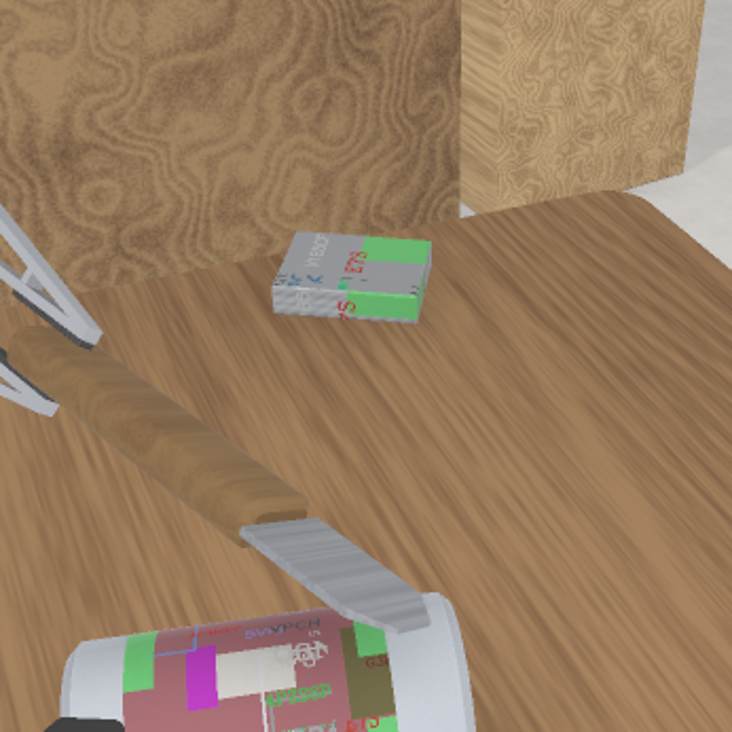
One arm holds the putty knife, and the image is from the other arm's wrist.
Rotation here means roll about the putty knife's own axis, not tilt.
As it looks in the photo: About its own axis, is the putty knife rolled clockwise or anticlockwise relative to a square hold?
anticlockwise
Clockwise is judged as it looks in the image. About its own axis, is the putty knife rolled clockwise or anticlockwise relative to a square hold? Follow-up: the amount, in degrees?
17° anticlockwise
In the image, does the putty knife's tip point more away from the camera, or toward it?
toward
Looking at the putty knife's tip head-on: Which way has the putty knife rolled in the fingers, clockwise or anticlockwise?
anticlockwise
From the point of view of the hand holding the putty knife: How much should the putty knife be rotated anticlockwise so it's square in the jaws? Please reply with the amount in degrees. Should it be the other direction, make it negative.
+17
